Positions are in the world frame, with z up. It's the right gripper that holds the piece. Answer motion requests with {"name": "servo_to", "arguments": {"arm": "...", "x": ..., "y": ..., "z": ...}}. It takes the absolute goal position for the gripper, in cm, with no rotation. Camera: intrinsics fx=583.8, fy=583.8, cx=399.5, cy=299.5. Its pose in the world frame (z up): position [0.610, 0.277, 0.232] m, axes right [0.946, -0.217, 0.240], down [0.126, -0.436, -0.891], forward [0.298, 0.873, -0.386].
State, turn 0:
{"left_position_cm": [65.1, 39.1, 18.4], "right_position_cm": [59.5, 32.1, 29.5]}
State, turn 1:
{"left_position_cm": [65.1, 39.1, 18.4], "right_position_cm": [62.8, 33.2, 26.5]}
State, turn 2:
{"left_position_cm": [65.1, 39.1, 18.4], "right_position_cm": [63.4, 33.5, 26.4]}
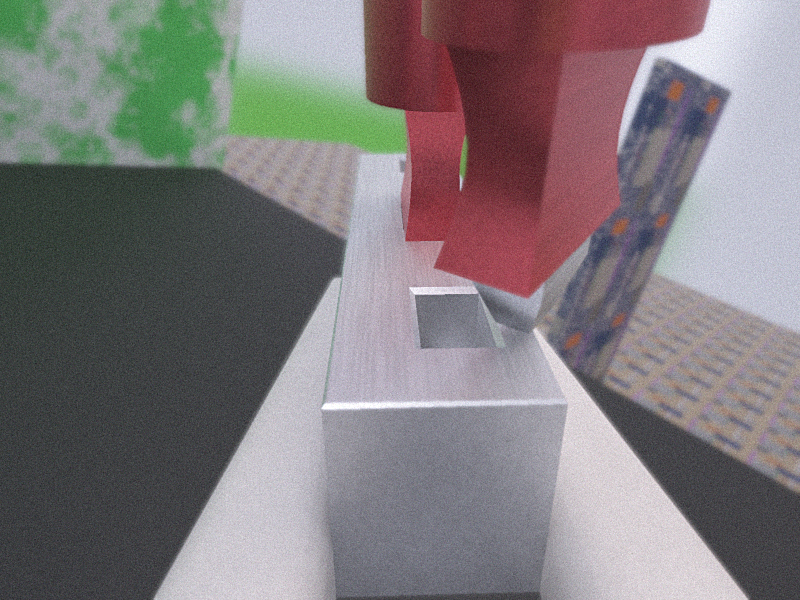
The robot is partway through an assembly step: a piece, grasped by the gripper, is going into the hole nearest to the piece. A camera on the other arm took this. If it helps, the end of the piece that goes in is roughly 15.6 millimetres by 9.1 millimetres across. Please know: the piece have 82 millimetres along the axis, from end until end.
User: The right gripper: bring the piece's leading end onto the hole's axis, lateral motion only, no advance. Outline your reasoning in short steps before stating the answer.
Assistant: Now at [63.4, 33.5, 26.4]
Move by [-0.9, 0.5, -0.2]
x: 63.4 - 0.9 = 62.5
y: 33.5 + 0.5 = 34.0
z: 26.4 - 0.2 = 26.2
=> {"name": "servo_to", "arguments": {"arm": "right", "x": 62.5, "y": 34.0, "z": 26.2}}
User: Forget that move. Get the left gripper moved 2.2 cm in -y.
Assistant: {"name": "servo_to", "arguments": {"arm": "left", "x": 65.1, "y": 36.9, "z": 18.4}}
